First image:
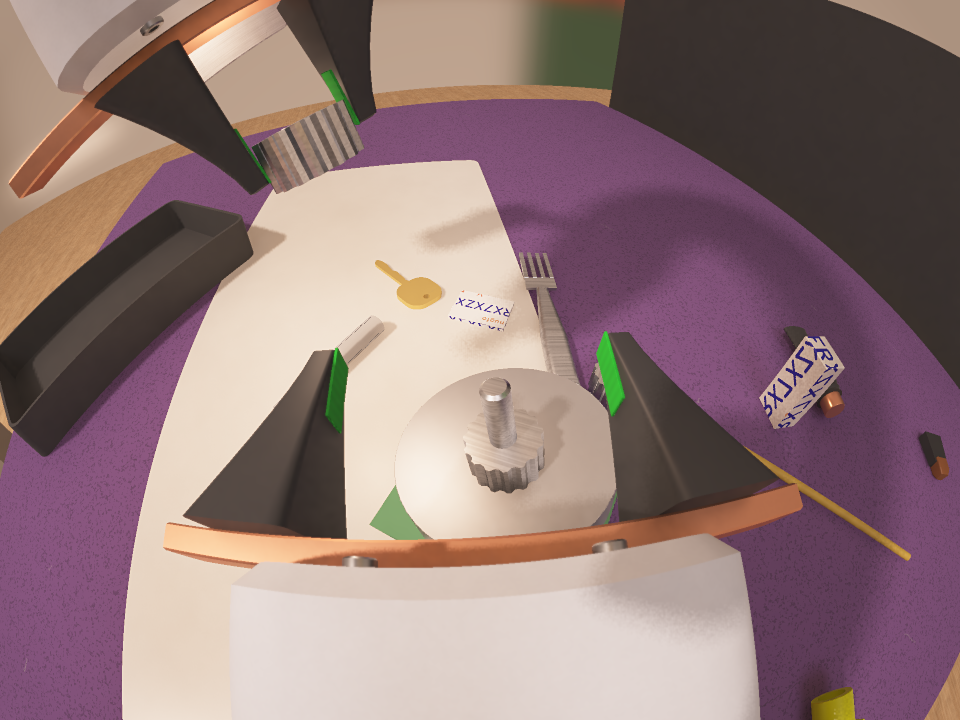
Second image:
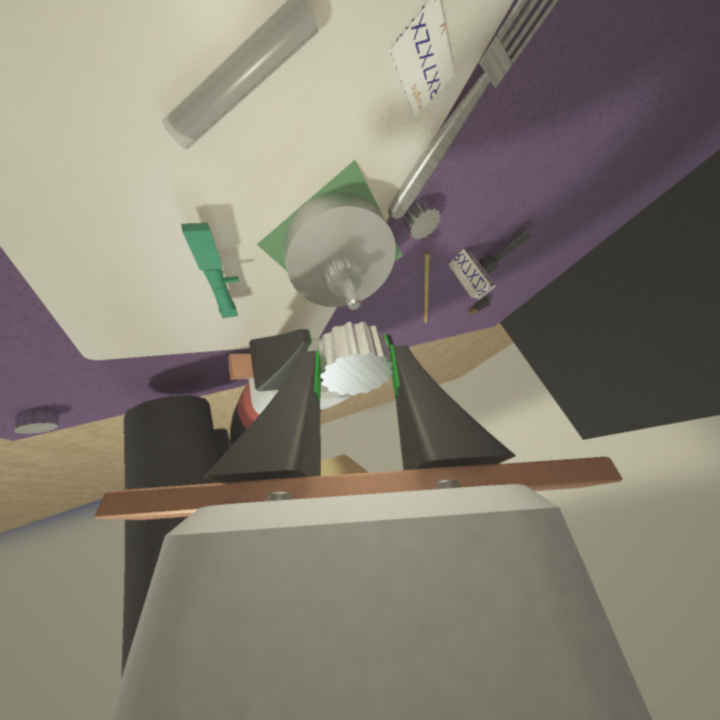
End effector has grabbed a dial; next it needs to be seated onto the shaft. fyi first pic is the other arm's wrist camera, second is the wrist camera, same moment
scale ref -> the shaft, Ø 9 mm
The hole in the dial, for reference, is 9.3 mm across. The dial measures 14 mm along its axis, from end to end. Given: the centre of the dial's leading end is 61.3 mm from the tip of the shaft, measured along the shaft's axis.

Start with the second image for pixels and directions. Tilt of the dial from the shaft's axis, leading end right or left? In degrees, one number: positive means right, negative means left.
6

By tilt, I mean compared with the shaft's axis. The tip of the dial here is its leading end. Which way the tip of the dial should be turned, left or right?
It should be turned to the left.

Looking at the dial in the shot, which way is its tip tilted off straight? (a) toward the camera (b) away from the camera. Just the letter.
b

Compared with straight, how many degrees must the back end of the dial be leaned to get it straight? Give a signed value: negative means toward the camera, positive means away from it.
+6°

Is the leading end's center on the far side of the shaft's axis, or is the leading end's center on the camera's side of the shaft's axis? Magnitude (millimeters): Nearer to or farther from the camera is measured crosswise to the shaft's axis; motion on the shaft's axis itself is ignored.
43.8 mm to the camera's side

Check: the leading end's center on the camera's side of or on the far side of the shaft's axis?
Camera's side
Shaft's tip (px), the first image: x=494, y=386
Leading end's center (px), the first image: x=319, y=168
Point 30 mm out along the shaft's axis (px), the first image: x=478, y=297
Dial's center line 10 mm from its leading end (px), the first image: x=303, y=135
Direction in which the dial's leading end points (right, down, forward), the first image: [0.29, 0.69, 0.66]
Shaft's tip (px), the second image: x=354, y=305
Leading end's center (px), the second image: x=352, y=346
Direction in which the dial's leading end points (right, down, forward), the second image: [-0.16, -0.78, 0.60]
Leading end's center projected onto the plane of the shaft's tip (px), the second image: x=321, y=255
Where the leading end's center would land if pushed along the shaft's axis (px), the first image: x=381, y=343
